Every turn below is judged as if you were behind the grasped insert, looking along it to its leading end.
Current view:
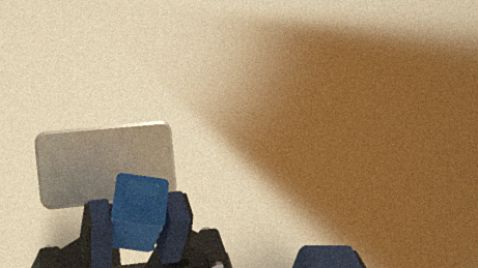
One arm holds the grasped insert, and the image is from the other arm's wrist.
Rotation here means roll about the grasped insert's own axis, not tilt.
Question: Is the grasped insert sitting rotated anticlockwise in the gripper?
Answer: yes
